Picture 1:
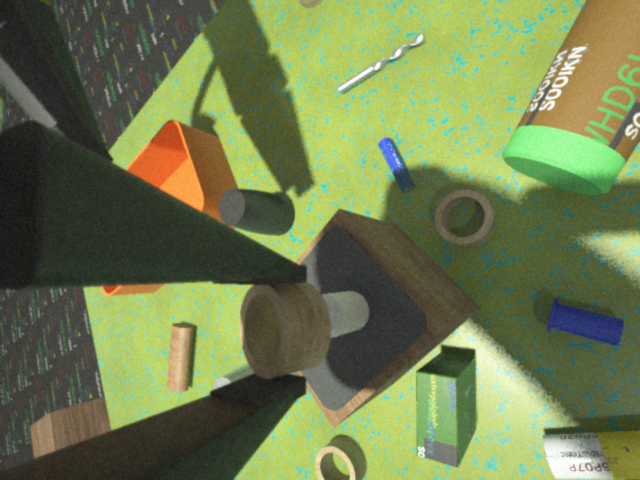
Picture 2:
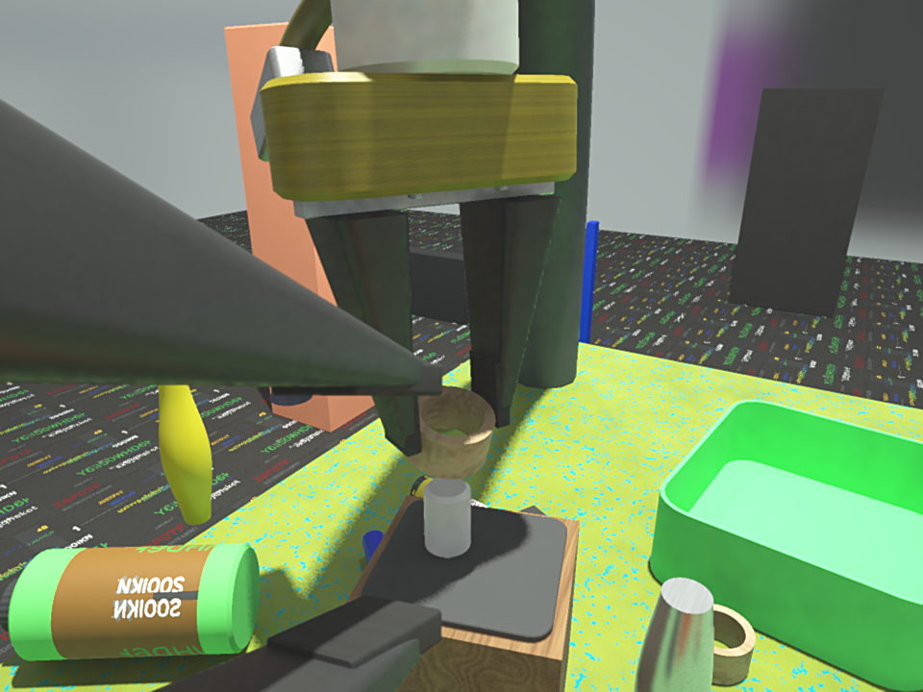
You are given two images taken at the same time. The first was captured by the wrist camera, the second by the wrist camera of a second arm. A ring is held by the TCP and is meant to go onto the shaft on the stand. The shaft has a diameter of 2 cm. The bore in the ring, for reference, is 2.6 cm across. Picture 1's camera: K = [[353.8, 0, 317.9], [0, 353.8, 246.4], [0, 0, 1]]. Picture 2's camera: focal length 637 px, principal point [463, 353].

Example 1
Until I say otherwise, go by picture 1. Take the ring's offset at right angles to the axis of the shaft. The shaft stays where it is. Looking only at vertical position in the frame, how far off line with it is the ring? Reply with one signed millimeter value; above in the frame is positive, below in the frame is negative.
-1.2 mm
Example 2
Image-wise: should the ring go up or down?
Up
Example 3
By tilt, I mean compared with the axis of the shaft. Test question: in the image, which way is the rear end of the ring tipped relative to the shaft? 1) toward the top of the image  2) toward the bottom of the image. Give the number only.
1
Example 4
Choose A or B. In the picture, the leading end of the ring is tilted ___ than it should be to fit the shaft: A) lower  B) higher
A
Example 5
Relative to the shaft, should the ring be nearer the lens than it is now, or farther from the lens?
Farther
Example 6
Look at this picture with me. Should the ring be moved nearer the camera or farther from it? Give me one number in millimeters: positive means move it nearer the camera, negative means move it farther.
-2.0 mm
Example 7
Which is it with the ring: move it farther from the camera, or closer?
Move it farther from the camera, 2.0 mm.
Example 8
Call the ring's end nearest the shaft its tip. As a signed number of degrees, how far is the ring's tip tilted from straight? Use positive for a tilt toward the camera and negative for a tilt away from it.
+16°
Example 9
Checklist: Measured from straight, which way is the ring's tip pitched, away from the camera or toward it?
The tip is pitched 16° toward the camera.
